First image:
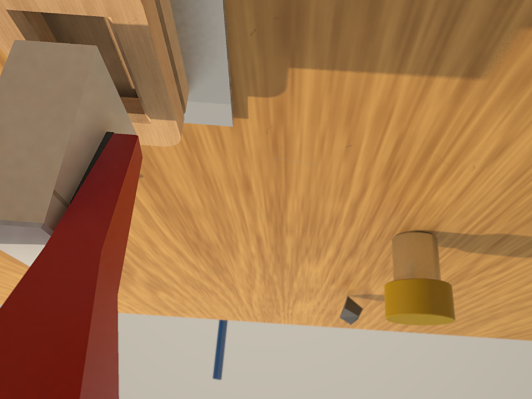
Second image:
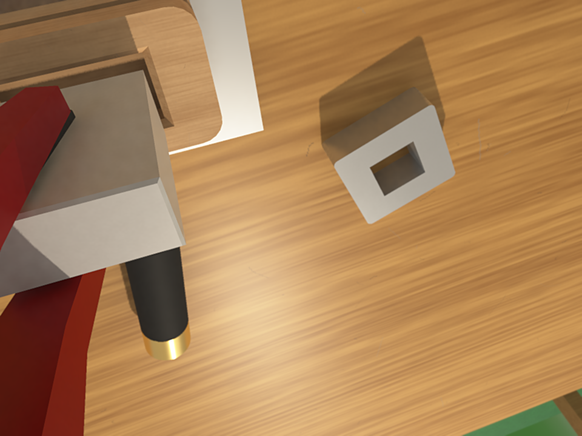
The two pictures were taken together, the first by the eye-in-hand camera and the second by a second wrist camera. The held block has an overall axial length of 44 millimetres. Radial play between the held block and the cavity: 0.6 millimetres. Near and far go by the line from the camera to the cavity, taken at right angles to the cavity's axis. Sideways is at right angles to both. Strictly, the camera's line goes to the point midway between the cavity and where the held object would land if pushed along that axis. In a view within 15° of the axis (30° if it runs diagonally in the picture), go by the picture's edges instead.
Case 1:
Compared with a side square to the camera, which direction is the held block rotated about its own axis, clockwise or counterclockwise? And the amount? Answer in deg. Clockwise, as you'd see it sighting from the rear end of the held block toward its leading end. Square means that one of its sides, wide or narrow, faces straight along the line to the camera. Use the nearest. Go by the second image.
24 degrees counterclockwise

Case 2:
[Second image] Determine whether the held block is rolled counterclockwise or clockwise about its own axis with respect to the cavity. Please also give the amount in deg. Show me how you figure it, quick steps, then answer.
Across its leading end, its midline runs from (5, 137) to (151, 102)
Matched to the cavity, that would run from (5, 137) to (151, 102)
So it's rolled about 0°
Final answer: 0 degrees

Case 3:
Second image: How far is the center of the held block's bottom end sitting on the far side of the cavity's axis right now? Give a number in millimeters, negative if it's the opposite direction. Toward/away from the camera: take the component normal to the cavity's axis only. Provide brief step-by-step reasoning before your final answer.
The second image: leading end at (80, 119), cavity at (80, 108)
The first image: leading end at (85, 92), cavity at (90, 76)
Let g be the gap along the axis, d the offset away from the second image's camera, and s the offset to the right in the second image
s ≈ 0.0 mm
In the second image it looks 2.8 mm out along the axis: 0.49 g + 0.87 d = 2.8
In the first image it looks 4.5 mm out along the axis: 0.82 g + 0.04 d + 0.56 s = 4.5
Solving: g = 5.5 mm, d = 0.1 mm
Final answer: +0.1

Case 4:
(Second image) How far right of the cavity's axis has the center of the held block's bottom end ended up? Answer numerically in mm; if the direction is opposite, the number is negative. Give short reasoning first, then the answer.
Leading end at (80, 119), cavity at (80, 108)
Gap along the axis ≈ 5.5 mm
Pushed straight in, it lands at (80, 108)
Its miss has a component of 0.1 px right
Scale that way ≈ 4.23 px/mm
Offset = 0.1 / 4.23 = 0.0 mm
Final answer: 0.0
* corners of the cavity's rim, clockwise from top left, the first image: (18, 17), (104, 23), (144, 119), (80, 115)
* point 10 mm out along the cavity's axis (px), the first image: (81, 106)
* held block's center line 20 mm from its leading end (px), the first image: (66, 158)
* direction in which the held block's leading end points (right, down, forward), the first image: [0.07, -0.91, 0.41]
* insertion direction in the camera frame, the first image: [0.07, -0.91, 0.40]
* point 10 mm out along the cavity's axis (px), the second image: (79, 129)
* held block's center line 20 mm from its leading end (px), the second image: (78, 166)
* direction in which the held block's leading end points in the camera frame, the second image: [-0.28, -0.66, 0.69]
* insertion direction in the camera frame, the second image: [-0.29, -0.66, 0.69]
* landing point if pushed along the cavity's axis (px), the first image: (90, 76)

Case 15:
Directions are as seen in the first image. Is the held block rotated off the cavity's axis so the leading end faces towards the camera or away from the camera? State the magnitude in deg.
0 degrees
